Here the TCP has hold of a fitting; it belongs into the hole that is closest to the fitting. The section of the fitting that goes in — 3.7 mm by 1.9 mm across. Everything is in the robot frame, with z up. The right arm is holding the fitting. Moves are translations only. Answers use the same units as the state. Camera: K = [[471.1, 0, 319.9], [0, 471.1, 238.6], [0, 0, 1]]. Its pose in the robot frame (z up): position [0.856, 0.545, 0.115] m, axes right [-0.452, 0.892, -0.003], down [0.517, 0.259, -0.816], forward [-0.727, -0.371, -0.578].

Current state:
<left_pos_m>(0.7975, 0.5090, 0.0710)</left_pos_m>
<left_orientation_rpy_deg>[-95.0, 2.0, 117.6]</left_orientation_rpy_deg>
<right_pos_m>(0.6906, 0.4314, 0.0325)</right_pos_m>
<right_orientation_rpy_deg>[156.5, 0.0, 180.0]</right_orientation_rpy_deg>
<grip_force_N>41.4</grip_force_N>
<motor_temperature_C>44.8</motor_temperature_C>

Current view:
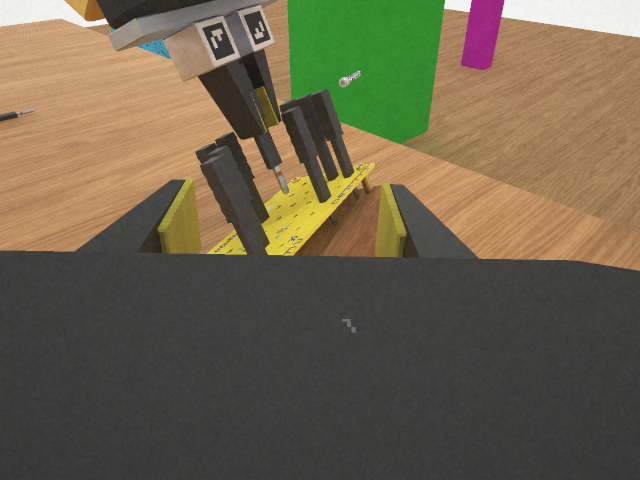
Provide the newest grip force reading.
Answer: 41.4 N
